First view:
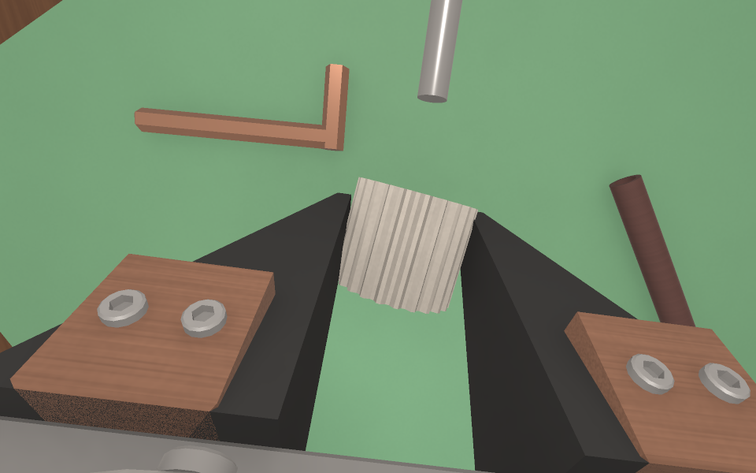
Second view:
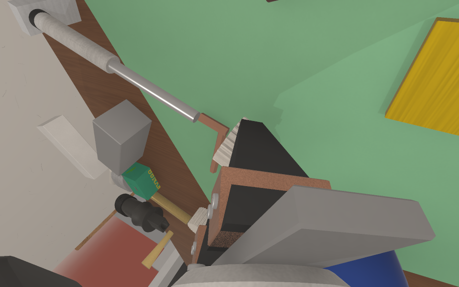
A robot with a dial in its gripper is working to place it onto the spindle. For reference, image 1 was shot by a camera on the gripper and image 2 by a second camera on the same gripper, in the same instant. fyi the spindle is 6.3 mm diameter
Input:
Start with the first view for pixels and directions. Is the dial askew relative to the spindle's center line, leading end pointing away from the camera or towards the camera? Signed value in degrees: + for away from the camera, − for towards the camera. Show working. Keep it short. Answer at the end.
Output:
If it were straight, the dial would be seen about 90° from end-on
It's seen about 89° from end-on
Its tail end leans 90 - 89 = 1° towards the camera, so its leading end points away from the camera
So: +1
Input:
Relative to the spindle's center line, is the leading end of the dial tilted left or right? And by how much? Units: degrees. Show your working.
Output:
Leading end at (417, 193)
20 mm back along its center line: (393, 279)
If it were straight, that would be at (404, 281)
The difference has a component of 11.3 px left
At about 4.44 px/mm, that's 11.3 / 4.44 = 2.5 mm
Its tail end leans asin(2.5 / 20) = 7° that way, so its leading end points right
So: 7° right
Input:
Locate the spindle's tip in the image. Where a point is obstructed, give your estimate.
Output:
(432, 99)
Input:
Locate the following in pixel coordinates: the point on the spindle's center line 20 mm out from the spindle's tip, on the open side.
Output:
(417, 193)
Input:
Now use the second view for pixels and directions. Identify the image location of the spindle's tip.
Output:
(196, 117)
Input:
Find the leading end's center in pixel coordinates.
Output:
(228, 137)
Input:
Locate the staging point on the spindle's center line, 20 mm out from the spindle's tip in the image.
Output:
(229, 138)
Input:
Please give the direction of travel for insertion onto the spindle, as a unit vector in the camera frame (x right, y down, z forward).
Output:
[-0.84, -0.53, 0.14]
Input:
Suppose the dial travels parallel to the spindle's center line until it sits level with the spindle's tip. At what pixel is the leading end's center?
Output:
(196, 117)
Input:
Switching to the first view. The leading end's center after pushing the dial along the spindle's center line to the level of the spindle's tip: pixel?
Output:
(431, 98)
